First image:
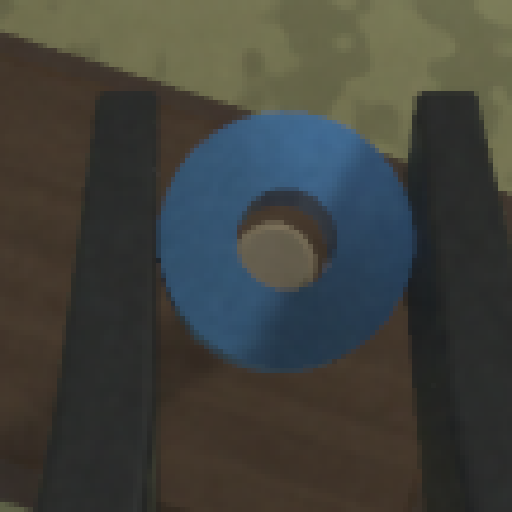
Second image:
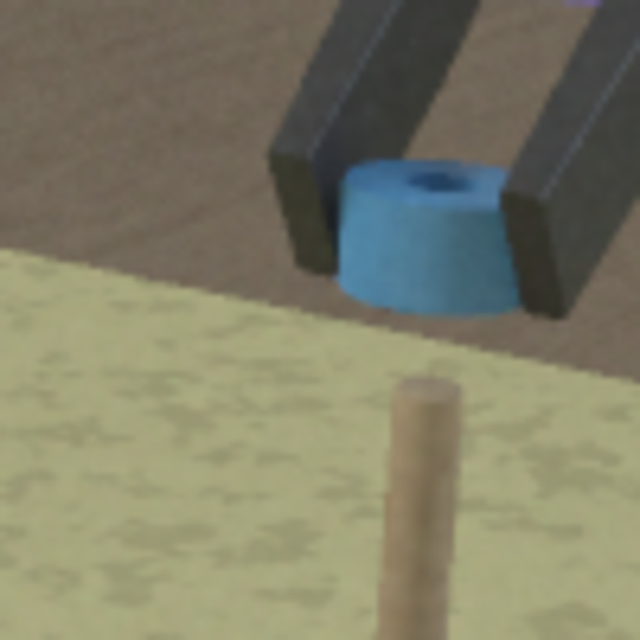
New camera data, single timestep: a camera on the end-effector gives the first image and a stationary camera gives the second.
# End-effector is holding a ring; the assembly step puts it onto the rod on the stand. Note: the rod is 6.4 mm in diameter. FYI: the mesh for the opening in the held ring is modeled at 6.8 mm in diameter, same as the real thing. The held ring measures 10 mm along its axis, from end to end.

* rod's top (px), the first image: (273, 263)
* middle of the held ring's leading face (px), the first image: (279, 252)
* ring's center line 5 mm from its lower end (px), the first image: (282, 245)
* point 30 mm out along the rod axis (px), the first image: (295, 218)
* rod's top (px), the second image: (429, 384)
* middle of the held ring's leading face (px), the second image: (436, 290)
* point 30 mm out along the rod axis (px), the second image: (453, 50)
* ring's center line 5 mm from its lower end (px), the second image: (440, 235)
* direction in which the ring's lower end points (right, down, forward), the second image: [-0.06, 0.97, 0.24]
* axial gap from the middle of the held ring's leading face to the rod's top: 8.6 mm
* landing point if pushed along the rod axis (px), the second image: (429, 384)
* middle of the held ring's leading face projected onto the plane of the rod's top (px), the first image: (274, 263)
